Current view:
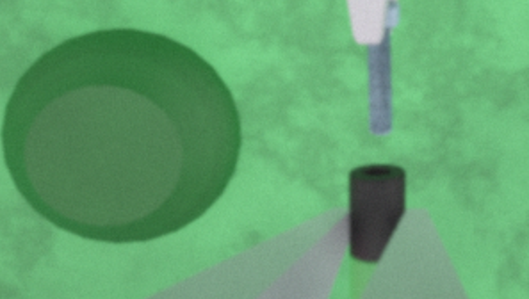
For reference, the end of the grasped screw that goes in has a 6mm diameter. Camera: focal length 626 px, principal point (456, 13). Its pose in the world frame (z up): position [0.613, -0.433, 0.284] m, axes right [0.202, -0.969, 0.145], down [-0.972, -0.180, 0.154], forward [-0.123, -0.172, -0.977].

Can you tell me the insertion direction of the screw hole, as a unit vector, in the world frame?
[-0.98, -0.18, 0.10]

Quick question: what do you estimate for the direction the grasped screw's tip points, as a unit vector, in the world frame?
[-0.97, -0.21, -0.08]

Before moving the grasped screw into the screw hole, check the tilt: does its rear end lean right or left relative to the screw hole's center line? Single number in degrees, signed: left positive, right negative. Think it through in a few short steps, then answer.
Tip at (381, 130)
20 mm back along its center line: (379, 53)
If it were straight, that would be at (381, 49)
The difference has a component of 1.7 px left
At about 4.16 px/mm, that's 1.7 / 4.16 = 0.4 mm
Its rear end leans asin(0.4 / 20) = 1° that way, so its tip points right
So: 1

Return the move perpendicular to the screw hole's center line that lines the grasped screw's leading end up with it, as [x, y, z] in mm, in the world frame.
[-0.4, 0.8, -2.8]

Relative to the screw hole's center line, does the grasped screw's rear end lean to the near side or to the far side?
Near side

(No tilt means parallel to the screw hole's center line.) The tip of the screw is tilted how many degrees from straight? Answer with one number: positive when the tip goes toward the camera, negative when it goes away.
-11°

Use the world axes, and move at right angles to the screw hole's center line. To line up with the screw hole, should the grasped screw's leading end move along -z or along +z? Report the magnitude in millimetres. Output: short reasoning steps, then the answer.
Move right ≈ -0.9 mm, along [0.19, -0.98, 0.02]
Move to the far side ≈ 2.8 mm, along [-0.10, -0.04, -0.99]
z: -0.9 × 0.02 + 2.8 × -0.99 = -2.8 mm
So: -z, 2.8 mm

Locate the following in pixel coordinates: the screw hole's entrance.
(377, 171)

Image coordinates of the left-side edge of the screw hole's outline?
(363, 171)

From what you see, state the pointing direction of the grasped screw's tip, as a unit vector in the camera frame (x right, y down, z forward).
[-0.01, 0.97, 0.24]

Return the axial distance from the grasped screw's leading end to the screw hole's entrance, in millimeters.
11.0 mm

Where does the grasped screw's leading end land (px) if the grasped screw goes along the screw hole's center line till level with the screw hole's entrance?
(381, 174)

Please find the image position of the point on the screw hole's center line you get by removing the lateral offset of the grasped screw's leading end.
(377, 127)

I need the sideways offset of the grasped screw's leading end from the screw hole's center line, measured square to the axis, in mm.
2.9 mm
